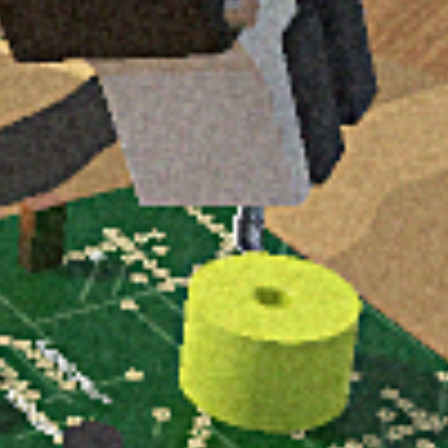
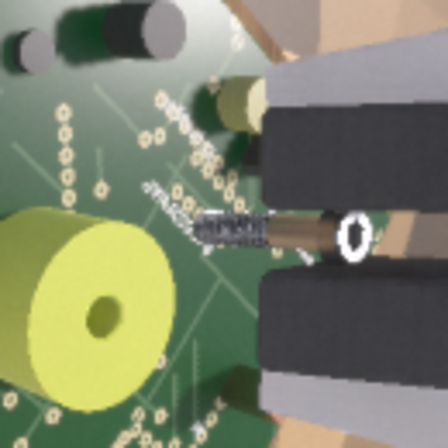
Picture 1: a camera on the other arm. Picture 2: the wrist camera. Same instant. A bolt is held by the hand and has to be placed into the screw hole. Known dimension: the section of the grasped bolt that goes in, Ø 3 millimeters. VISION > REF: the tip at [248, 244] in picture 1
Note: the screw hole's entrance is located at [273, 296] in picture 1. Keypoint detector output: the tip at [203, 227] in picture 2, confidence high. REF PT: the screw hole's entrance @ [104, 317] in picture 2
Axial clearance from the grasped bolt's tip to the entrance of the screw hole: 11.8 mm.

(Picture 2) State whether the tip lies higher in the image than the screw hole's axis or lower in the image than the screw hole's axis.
higher
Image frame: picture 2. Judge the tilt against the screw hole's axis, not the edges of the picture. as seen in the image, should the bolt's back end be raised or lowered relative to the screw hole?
it should be lowered.
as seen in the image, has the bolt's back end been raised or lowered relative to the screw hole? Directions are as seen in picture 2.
it's been raised.
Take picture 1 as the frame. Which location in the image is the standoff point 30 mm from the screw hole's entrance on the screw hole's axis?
[303, 52]
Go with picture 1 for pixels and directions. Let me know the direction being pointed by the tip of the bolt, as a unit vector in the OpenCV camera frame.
[0.05, 0.85, 0.53]
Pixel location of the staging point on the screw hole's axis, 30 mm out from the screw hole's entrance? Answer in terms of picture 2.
[337, 391]
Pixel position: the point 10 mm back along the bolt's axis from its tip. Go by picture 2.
[286, 231]
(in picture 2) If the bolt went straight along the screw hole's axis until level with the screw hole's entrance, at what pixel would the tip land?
[119, 209]
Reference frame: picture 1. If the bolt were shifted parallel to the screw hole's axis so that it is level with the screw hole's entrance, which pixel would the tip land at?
[237, 339]
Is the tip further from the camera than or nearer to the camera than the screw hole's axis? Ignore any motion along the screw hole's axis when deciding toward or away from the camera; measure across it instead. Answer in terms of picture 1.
nearer
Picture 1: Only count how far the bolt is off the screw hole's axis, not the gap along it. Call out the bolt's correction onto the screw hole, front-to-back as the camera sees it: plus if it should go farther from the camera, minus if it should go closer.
+10 mm
